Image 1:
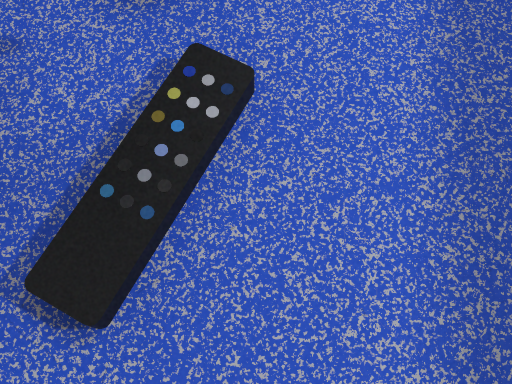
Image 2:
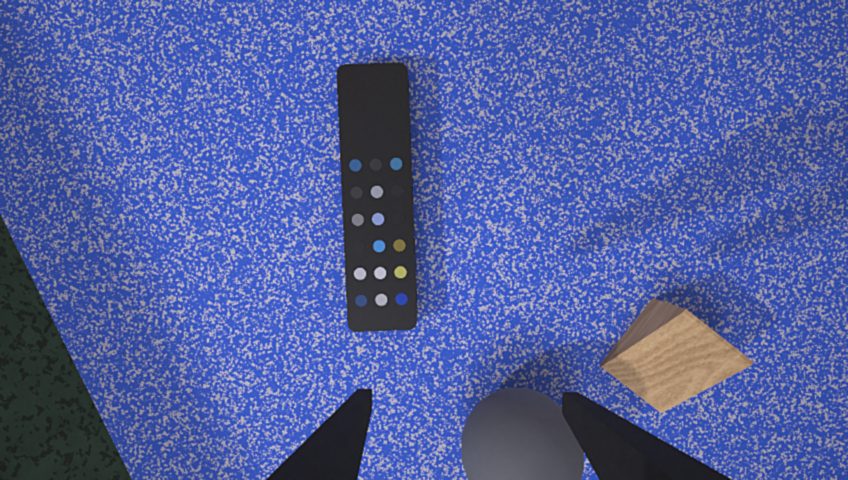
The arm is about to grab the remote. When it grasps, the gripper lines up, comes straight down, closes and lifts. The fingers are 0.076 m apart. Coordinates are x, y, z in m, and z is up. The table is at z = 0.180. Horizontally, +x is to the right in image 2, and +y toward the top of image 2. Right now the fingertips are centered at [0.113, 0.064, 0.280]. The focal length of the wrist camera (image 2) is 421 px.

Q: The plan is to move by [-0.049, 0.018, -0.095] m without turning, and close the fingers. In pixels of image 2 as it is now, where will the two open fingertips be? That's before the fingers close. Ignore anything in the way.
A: [311, 306] and [433, 309]

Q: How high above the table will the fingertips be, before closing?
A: 0.005 m

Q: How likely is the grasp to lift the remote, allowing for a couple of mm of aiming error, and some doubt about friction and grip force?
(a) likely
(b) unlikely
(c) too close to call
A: a

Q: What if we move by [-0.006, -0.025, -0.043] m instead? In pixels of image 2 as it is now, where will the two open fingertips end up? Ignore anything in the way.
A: [371, 412] and [521, 415]

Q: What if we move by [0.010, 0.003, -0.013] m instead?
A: [398, 379] and [574, 382]

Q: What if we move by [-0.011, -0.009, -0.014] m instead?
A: [350, 405] and [525, 408]
